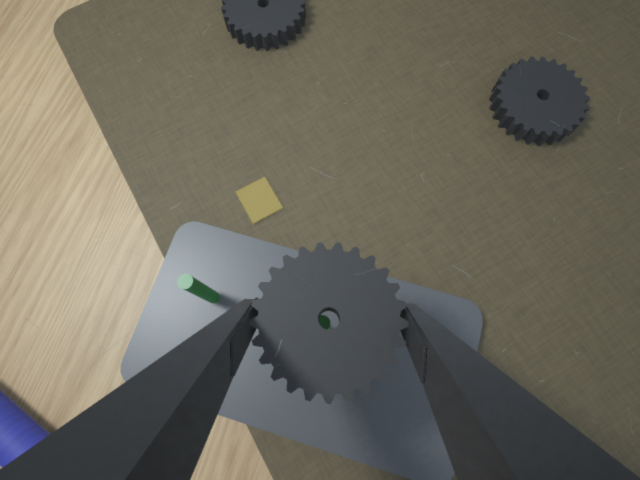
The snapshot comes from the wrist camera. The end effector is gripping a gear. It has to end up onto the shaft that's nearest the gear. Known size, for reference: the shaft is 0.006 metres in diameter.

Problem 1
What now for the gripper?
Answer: Move the gear 2.1 mm left and 0.6 mm up in the image. Then push it straight on.
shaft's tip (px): (322, 323)
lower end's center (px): (328, 321)
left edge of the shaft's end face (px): (314, 323)
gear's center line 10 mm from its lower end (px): (328, 318)
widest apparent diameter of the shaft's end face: 16 px
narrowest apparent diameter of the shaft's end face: 16 px
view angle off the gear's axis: 4.8 degrees
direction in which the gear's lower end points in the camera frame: [0.01, 0.29, 0.96]
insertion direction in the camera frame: [0.01, 0.29, 0.96]
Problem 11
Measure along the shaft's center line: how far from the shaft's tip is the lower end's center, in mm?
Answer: Can't tell exactly from nearly end-on: roughly 4 to 20 mm. A side view would help.
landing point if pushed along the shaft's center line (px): (328, 324)
